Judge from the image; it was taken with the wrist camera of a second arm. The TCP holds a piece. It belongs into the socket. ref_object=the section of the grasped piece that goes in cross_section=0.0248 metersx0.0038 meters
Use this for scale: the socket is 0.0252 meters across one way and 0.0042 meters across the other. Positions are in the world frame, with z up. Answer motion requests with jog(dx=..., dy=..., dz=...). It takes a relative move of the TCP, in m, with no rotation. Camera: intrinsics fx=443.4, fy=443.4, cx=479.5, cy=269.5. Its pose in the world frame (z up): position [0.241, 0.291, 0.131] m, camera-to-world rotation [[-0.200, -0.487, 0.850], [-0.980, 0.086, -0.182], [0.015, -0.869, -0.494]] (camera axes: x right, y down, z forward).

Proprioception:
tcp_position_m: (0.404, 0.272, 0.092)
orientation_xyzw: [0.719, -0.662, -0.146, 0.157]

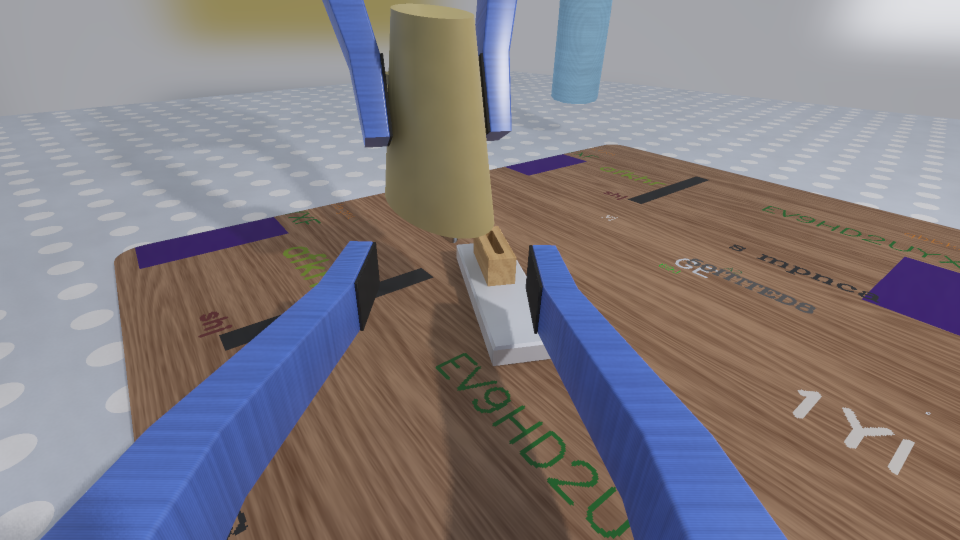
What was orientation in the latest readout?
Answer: [0.719, -0.662, -0.146, 0.157]
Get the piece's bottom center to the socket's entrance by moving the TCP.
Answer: jog(dx=0.006, dy=-0.026, dz=-0.010)
